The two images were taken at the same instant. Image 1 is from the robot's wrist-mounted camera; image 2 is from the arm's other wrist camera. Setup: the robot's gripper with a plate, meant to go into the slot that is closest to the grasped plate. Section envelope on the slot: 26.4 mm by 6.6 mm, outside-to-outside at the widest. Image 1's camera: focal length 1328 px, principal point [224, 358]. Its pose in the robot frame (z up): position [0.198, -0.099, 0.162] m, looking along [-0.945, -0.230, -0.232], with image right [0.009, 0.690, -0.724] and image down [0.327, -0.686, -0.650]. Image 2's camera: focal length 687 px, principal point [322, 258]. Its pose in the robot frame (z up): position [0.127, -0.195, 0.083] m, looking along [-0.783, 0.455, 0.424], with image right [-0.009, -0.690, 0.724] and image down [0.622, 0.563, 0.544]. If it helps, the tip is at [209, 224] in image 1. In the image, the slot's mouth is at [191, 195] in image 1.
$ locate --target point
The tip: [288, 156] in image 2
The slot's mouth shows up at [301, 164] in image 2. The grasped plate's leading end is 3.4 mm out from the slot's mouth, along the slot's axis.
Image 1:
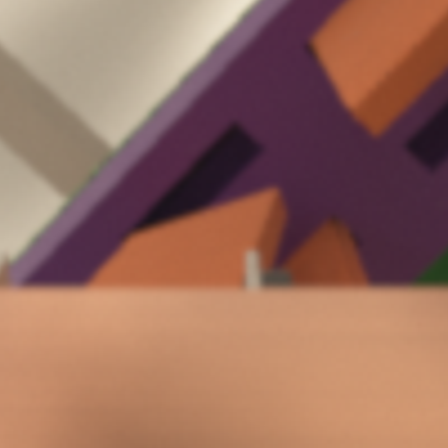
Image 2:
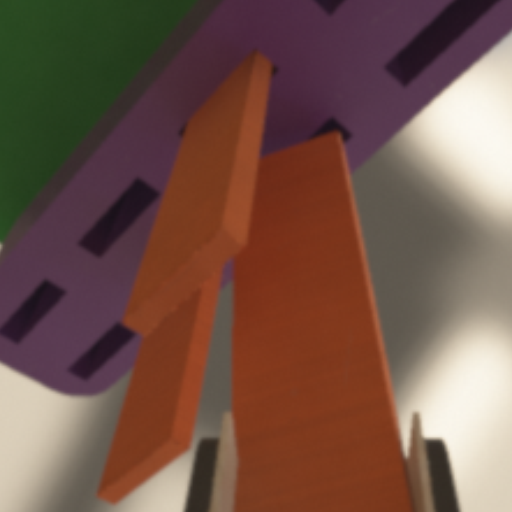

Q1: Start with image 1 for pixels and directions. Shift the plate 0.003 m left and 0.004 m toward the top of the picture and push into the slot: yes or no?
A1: No. Tilt the plate's back end 5° right and 5° toward the bottom of the picture, pivoting on its tip. Turn it 27° counterclockwise, as seen from its back end. Then make that move, and guide it straight in.
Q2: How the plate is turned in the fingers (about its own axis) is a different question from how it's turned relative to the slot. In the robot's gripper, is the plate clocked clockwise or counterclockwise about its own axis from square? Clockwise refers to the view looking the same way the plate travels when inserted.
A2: Counterclockwise
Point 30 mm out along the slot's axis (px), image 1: [186, 243]
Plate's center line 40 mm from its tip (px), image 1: [177, 275]
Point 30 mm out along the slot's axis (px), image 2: [298, 244]
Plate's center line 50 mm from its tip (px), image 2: [304, 329]
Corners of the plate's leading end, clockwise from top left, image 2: [233, 166], [337, 130], [343, 145], [241, 181]
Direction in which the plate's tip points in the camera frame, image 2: [-0.09, -0.67, 0.73]
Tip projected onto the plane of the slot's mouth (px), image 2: [289, 148]
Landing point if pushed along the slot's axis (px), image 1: [209, 219]
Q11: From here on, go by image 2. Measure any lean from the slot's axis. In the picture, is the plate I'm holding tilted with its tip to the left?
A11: Yes
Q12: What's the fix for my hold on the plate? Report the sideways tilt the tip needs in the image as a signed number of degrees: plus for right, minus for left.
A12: 5°
